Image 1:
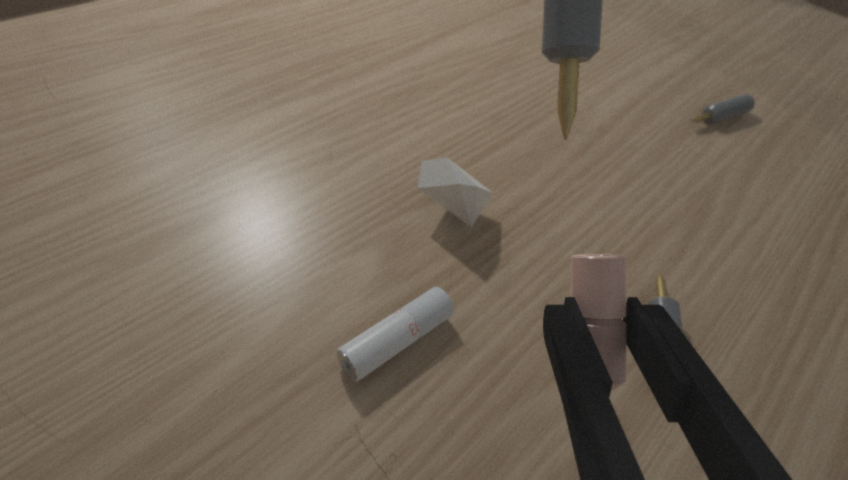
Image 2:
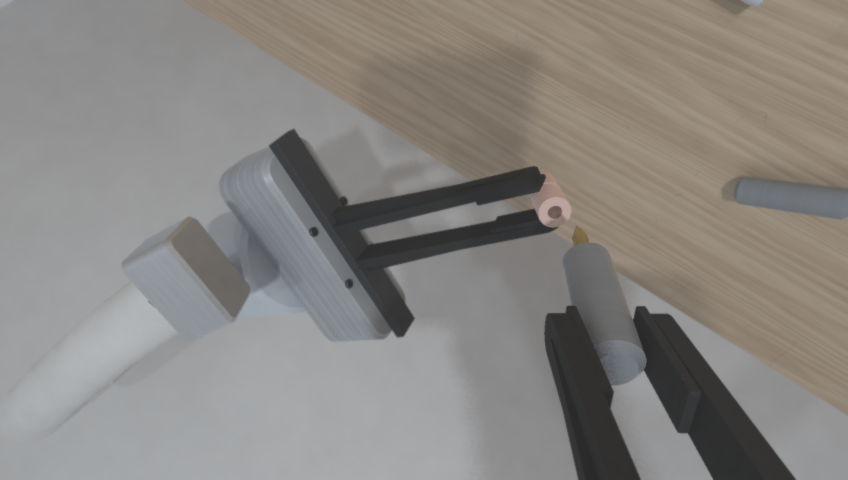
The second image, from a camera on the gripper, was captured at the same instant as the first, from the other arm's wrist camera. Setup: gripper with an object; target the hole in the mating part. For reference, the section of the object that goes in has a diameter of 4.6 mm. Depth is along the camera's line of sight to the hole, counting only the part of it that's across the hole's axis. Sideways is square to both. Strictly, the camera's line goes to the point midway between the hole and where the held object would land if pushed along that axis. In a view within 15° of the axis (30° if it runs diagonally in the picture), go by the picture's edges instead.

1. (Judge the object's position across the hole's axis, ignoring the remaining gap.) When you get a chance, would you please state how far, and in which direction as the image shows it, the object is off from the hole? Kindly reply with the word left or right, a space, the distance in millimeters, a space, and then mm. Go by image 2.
right 4 mm
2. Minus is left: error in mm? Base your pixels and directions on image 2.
4 mm
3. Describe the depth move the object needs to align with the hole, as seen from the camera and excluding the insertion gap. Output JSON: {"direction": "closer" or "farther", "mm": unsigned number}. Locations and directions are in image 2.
{"direction": "farther", "mm": 6}
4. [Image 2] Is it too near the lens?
Yes
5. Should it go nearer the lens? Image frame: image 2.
No
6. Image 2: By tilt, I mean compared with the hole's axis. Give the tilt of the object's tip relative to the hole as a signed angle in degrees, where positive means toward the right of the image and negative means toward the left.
+7°
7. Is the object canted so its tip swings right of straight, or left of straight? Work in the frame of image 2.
Right
